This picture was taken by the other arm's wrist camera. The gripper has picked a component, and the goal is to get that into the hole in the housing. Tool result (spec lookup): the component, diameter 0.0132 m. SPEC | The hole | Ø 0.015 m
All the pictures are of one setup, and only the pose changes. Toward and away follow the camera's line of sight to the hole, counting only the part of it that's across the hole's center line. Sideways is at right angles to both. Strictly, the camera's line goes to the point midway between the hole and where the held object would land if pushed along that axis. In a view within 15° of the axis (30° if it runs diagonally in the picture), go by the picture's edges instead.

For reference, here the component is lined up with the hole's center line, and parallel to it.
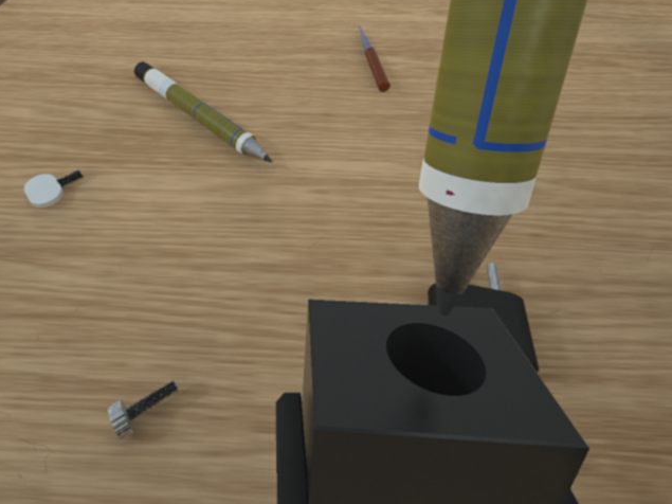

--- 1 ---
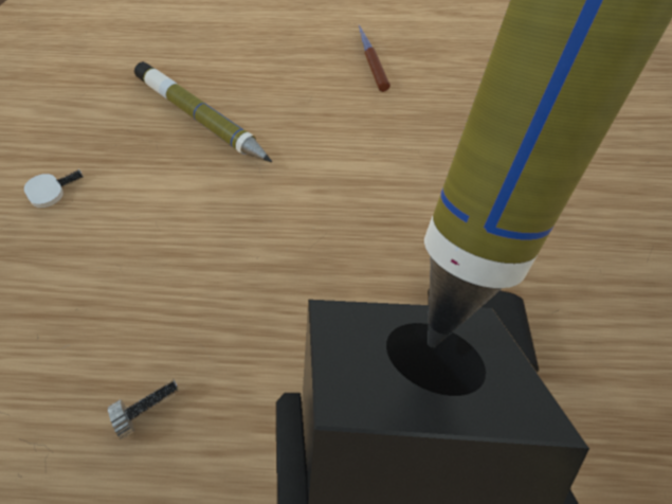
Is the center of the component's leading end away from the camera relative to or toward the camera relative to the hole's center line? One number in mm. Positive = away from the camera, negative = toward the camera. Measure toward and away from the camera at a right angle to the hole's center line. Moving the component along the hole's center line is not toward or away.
2.1
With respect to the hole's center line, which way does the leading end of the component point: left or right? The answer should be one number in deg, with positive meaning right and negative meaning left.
-8
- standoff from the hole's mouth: 0.3 mm

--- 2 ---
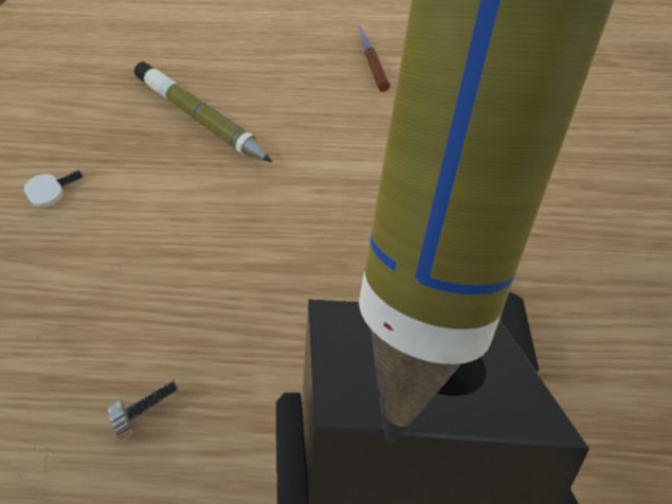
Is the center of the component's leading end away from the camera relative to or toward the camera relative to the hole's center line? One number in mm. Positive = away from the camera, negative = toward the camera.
-18.1
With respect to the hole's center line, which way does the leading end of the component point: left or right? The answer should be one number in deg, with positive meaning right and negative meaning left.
-2
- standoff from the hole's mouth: 1.0 mm

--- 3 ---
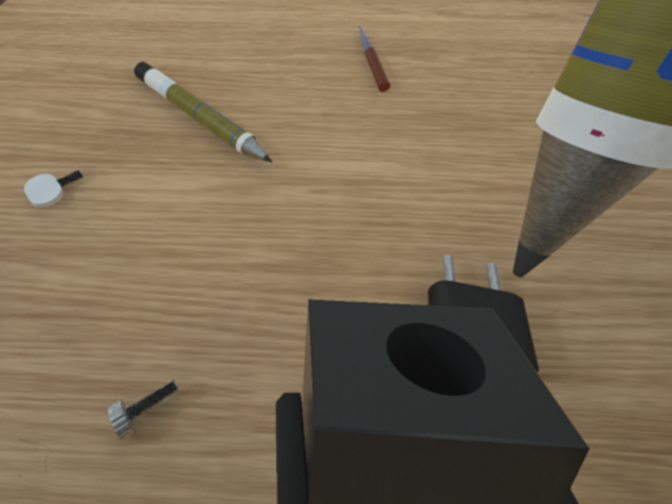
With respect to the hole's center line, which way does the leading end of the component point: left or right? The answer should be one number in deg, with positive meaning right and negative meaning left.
-11
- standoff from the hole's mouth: 18.2 mm

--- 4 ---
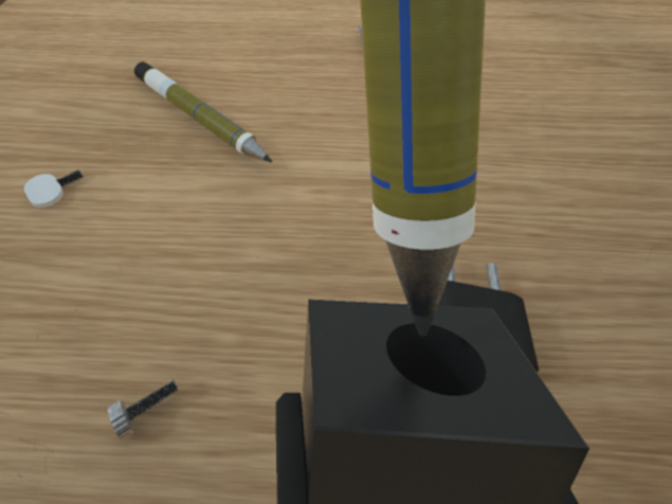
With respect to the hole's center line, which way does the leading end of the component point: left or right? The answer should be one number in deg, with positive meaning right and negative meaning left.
8
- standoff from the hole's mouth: 3.7 mm

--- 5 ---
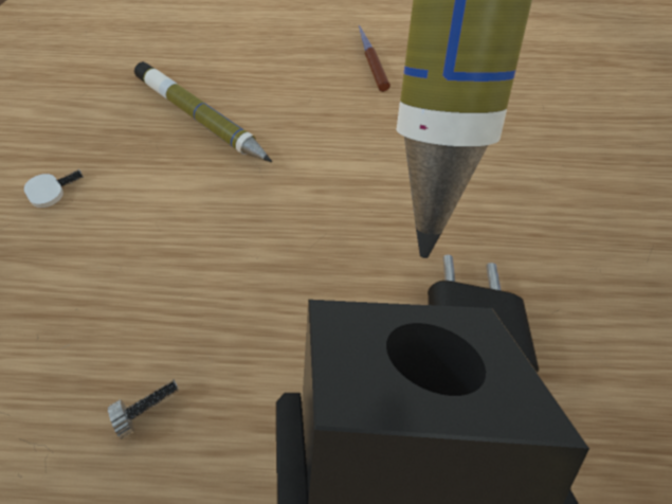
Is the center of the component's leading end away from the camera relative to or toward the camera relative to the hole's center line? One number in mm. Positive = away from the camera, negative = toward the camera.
3.3
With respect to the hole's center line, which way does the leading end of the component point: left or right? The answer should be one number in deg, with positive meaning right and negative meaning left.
1
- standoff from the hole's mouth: 15.6 mm

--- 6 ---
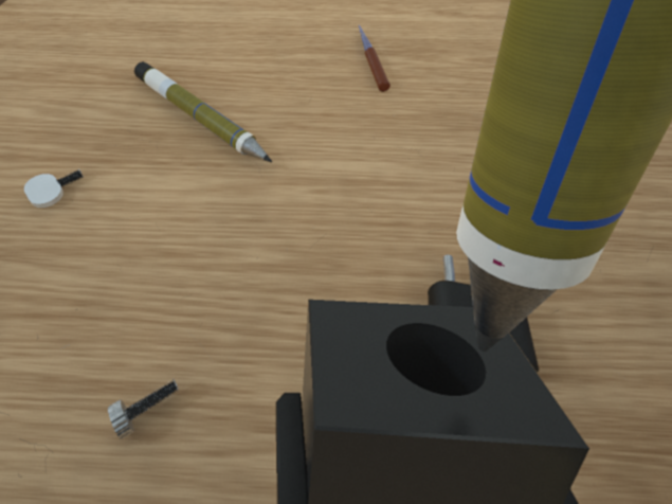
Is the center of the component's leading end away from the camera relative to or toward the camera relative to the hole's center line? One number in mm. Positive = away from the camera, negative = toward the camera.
-2.8
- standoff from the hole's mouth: 7.3 mm
